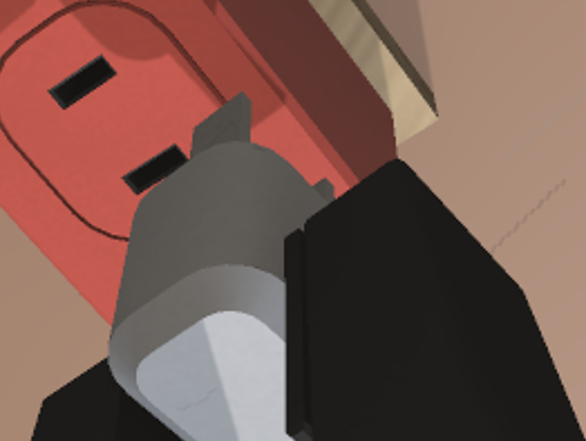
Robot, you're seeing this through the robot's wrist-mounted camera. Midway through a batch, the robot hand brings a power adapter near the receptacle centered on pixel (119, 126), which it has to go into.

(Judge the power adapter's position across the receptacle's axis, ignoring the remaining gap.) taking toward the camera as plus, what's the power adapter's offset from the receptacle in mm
+4.5 mm
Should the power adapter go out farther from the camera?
Yes
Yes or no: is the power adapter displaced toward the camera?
Yes
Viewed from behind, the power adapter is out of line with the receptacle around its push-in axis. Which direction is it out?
Counterclockwise
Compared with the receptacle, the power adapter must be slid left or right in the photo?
Left
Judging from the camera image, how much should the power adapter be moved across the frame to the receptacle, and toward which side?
15.4 mm toward the left
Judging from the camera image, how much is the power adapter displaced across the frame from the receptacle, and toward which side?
15.4 mm toward the right
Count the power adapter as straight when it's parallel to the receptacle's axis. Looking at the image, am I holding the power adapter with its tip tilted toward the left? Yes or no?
Yes
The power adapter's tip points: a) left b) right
a
